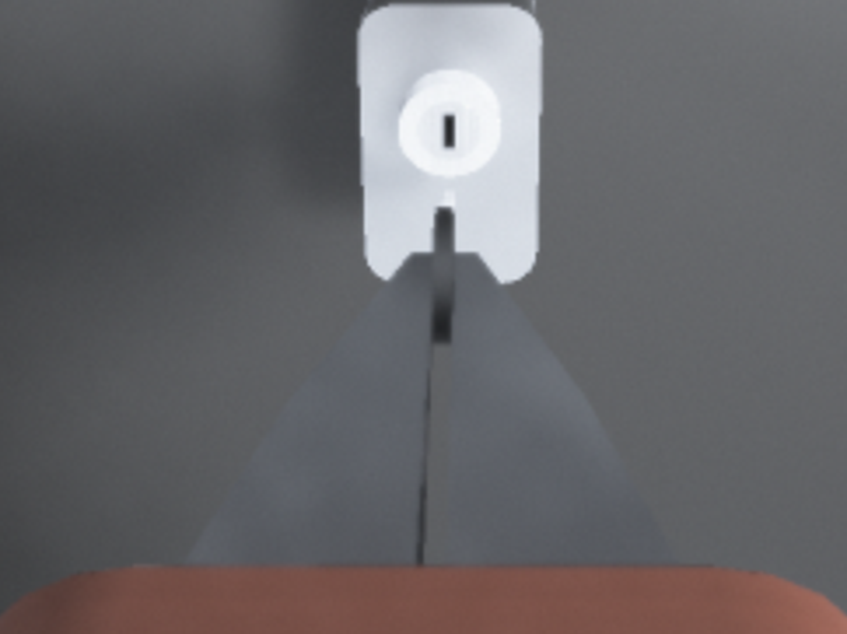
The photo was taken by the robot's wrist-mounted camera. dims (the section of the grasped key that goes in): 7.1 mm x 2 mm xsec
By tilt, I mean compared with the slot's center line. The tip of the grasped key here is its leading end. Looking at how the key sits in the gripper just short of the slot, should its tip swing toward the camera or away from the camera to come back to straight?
Its tip should swing 14° toward the camera.

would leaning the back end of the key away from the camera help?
yes

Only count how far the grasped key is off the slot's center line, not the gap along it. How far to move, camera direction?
11.9 mm toward the camera.

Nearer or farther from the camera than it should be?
farther
